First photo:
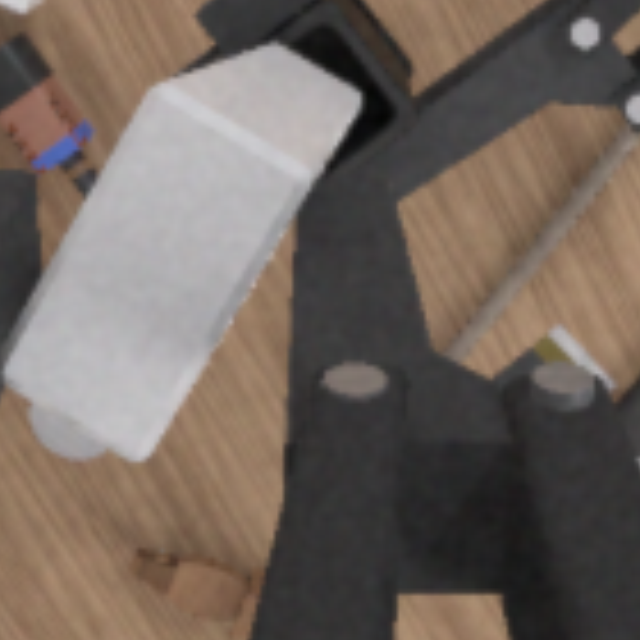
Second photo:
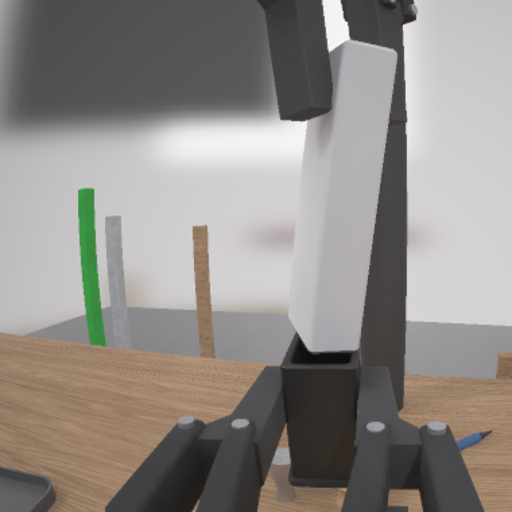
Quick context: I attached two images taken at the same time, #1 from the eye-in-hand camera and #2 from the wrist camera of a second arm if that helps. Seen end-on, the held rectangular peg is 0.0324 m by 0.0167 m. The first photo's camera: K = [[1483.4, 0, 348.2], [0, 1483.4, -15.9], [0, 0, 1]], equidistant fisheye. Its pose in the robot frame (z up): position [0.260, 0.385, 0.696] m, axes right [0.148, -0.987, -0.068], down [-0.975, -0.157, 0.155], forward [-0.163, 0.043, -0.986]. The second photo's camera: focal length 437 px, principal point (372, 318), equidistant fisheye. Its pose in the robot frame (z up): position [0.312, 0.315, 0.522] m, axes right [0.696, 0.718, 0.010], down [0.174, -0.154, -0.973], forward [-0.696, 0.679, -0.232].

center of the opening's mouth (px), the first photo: (274, 136)
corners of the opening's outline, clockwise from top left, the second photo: (305, 325), (353, 325), (349, 363), (289, 363)
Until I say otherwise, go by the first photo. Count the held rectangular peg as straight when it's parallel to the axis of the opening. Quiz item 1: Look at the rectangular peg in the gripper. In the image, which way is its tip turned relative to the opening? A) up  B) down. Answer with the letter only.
B
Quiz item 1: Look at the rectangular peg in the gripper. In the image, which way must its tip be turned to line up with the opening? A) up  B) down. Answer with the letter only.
A
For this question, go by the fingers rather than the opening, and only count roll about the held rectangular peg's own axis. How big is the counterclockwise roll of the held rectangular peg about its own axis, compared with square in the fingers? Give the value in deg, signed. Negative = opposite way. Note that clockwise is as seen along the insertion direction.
-29.9
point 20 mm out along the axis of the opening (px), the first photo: (269, 165)
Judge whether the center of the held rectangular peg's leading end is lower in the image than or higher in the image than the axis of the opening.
lower
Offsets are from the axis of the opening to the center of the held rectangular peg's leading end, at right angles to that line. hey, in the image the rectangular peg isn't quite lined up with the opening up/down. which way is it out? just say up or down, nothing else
down
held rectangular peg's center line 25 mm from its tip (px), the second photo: (327, 263)
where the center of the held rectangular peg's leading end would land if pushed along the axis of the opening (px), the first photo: (265, 156)
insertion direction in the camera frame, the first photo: [-0.02, -0.11, 0.99]
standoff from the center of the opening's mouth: 1.8 mm
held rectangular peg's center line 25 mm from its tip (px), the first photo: (243, 180)
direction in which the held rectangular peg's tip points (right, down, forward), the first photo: [0.06, 0.00, 1.00]
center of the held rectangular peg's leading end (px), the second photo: (320, 334)
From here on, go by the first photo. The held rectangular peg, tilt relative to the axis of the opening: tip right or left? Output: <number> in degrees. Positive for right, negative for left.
4.2
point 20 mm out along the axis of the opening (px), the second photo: (322, 285)
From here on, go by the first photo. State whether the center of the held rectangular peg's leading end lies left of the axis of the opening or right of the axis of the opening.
left
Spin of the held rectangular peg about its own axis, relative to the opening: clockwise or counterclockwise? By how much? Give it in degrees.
22.4 degrees counterclockwise
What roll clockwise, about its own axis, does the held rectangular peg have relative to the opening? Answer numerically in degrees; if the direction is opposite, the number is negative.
-22.4
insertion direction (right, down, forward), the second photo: [0.00, 0.95, 0.32]
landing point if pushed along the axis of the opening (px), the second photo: (320, 339)
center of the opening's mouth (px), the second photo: (324, 342)
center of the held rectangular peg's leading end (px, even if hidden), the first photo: (264, 158)
